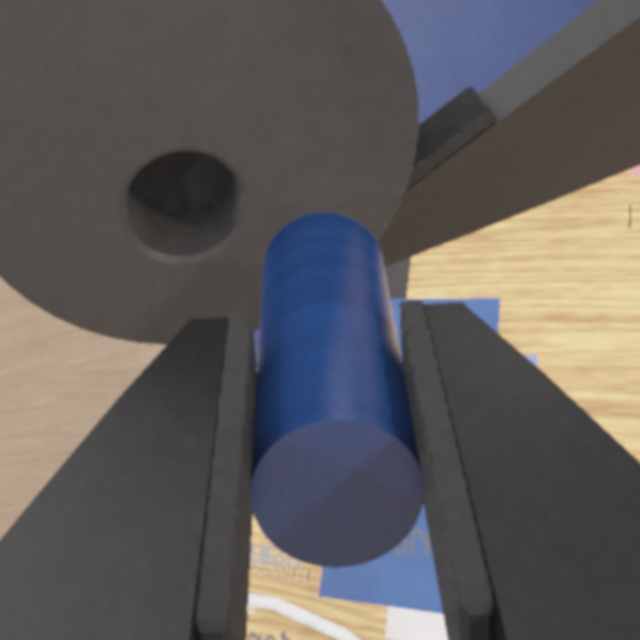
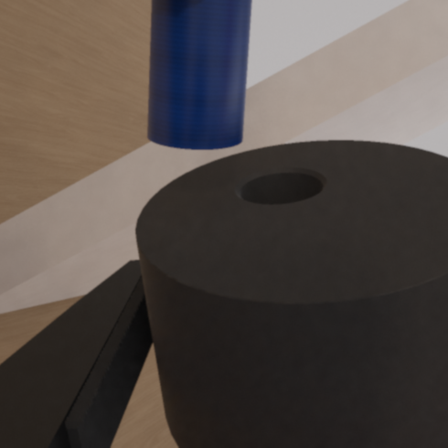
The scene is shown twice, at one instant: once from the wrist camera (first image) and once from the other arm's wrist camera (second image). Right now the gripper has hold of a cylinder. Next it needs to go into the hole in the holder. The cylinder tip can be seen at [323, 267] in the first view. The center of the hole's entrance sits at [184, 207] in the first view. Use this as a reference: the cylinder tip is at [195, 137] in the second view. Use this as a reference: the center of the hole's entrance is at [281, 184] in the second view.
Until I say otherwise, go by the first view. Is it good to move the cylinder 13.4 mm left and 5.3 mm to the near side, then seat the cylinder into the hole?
No. Swing the cylinder's rear end 8 degrees right and 6 degrees to the far side, pivoting on its tip. Then make that move, and guide it straight in.

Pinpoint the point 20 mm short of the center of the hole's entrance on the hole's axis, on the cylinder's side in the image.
[197, 298]

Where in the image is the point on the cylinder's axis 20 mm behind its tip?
[329, 367]

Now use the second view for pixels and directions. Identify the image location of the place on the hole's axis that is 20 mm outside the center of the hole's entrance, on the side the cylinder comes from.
[271, 63]

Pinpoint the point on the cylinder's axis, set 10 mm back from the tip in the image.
[199, 66]

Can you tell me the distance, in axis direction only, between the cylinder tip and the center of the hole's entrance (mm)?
12.0

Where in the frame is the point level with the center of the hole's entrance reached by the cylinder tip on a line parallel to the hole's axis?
[205, 215]

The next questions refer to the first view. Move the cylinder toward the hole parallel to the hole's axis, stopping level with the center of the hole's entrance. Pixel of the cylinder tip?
[305, 216]

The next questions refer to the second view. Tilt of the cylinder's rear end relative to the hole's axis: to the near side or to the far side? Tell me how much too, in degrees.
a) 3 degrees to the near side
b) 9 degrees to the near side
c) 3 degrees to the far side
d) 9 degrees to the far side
c

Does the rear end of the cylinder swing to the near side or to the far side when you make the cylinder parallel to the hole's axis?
Near side

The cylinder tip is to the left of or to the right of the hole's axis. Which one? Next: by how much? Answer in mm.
11.9 mm left

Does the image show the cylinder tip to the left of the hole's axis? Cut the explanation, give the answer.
Yes
